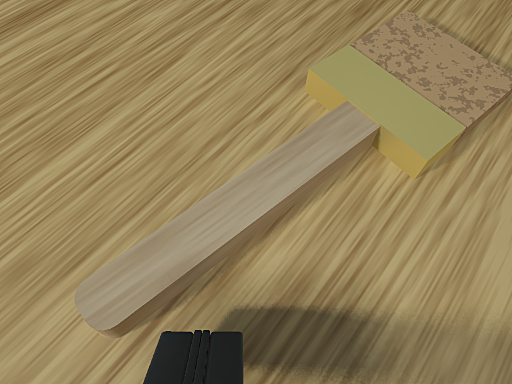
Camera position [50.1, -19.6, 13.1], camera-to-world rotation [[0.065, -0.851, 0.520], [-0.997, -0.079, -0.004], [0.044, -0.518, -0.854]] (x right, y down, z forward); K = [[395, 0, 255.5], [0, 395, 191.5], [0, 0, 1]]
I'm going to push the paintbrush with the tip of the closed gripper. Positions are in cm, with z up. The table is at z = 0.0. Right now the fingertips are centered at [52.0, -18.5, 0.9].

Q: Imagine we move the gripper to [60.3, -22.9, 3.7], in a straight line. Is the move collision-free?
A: Yes.

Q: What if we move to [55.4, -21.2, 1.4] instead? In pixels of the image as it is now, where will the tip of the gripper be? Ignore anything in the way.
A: [300, 244]

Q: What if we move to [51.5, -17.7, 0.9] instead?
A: [173, 369]
